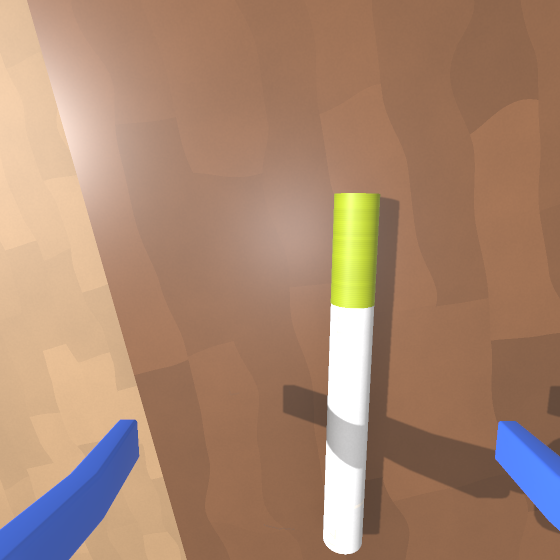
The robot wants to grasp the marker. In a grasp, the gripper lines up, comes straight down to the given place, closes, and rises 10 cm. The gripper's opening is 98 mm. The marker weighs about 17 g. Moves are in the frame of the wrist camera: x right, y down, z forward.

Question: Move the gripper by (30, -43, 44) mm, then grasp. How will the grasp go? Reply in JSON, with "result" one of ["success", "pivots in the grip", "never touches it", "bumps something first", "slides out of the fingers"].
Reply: {"result": "success"}
